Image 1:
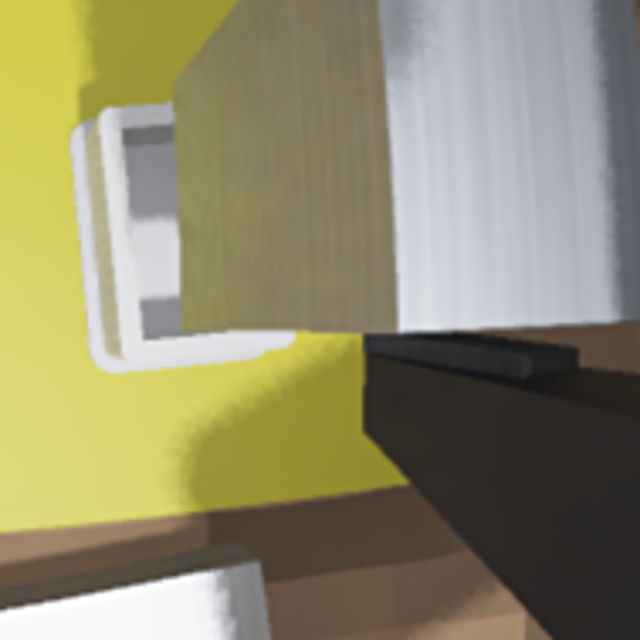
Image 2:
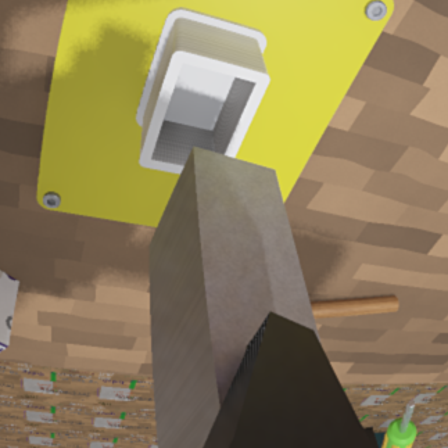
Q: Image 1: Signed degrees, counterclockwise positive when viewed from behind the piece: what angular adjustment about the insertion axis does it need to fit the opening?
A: +4
